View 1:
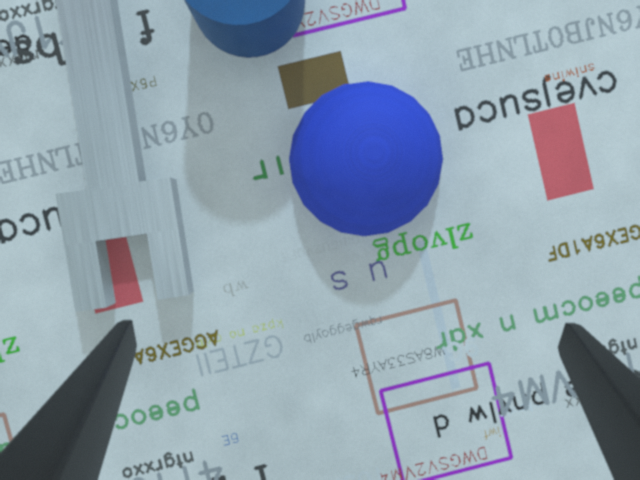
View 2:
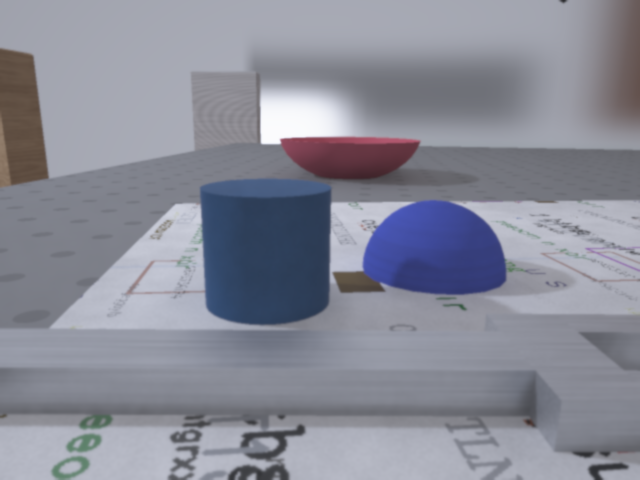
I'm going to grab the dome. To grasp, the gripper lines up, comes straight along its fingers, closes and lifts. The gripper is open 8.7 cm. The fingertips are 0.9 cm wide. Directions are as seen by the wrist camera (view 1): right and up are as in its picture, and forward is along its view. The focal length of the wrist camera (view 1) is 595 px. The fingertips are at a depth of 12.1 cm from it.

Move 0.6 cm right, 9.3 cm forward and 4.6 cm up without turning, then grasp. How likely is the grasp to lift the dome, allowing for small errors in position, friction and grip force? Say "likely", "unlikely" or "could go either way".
could go either way

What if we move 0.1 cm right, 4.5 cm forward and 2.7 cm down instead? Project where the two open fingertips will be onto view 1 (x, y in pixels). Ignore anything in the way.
[191, 404] and [501, 405]

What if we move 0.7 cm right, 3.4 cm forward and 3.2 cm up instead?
[203, 190] and [535, 194]

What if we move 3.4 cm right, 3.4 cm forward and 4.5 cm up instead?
[306, 140] and [636, 145]

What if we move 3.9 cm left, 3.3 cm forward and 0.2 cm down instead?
[22, 320] and [360, 322]

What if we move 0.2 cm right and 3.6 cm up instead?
[147, 153] and [571, 159]

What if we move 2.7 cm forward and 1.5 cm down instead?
[168, 376] and [518, 377]
